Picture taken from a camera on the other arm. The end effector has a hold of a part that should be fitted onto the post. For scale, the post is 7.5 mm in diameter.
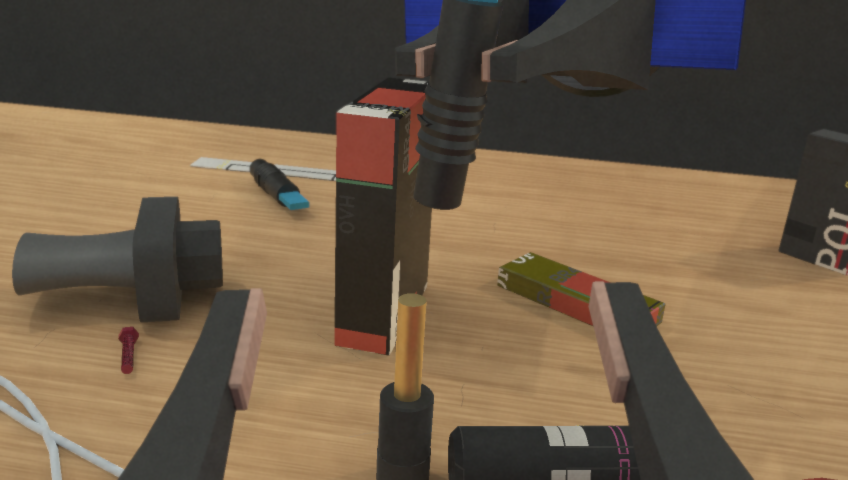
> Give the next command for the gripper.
Swing the part's top 6° to the left and 3° further from the camera, pivoting on its leading end. Shift the part 4.8 mm to the left. Then push it straight on.
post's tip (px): [412, 300]
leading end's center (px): [437, 199]
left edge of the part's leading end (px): [412, 196]
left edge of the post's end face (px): [398, 299]
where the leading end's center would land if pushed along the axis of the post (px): [430, 301]
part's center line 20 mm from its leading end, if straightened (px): [442, 121]
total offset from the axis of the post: 4.8 mm
